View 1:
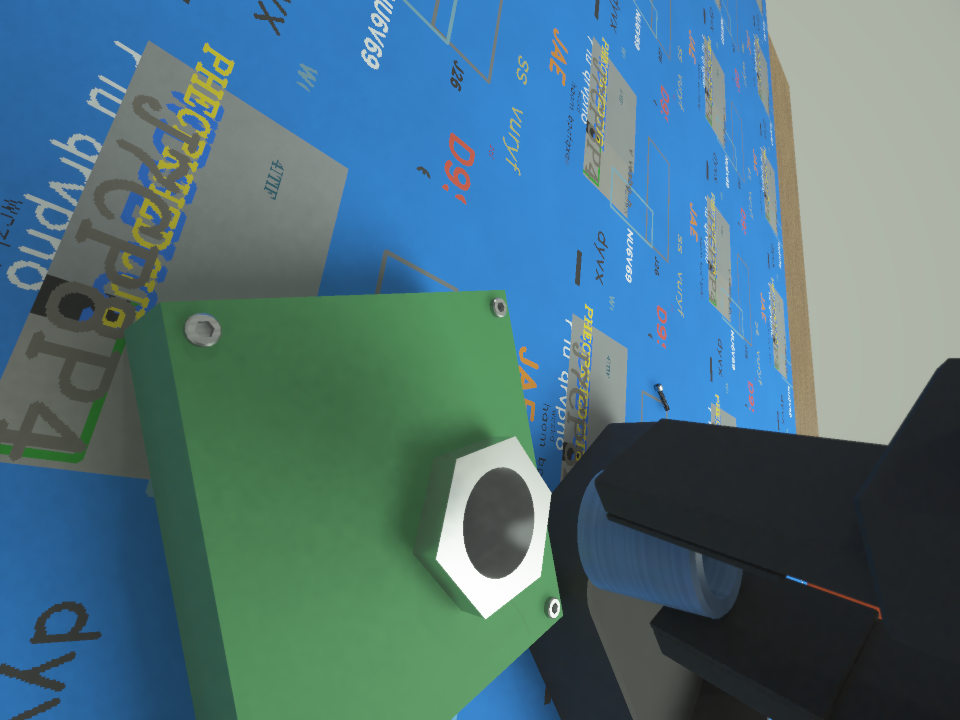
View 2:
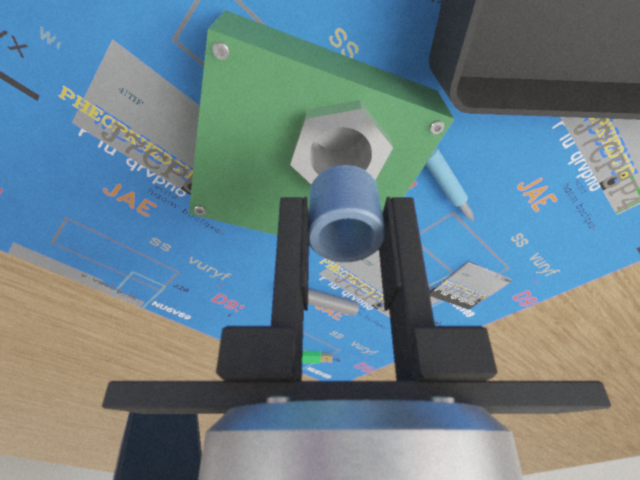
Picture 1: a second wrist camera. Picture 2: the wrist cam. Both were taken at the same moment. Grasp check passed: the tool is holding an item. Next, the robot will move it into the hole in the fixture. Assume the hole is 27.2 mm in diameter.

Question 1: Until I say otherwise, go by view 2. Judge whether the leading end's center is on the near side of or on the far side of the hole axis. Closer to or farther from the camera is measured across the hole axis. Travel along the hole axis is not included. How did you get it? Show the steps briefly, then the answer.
View 2: leading end at (343, 193), hole at (340, 156)
View 1: leading end at (610, 527), hole at (501, 521)
Let g be the gap along the axis, d the offset away from view 2's camera, and s the offset to the right in view 2
s ≈ 0.0 mm
In view 2 it looks 13.4 mm out along the axis: 0.52 g + 0.85 d = 13.4
In view 1 it looks 23.5 mm out along the axis: 0.75 g - 0.42 d + 0.51 s = 23.5
Solving: g = 29.9 mm, d = -2.5 mm
Answer: Near side
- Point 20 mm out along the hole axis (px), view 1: (567, 531)
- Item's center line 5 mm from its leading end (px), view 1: (631, 530)
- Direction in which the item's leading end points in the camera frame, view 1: [-0.70, 0.11, 0.71]
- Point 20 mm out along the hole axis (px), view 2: (342, 183)
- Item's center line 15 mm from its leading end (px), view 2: (345, 222)
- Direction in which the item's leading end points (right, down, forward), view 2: [0.00, -0.72, 0.70]
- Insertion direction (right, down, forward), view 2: [0.00, -0.70, 0.72]
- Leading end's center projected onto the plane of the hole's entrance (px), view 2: (340, 151)
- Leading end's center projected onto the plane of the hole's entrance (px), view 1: (506, 514)

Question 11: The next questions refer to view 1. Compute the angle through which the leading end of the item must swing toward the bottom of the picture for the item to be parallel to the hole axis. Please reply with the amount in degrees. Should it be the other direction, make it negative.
1
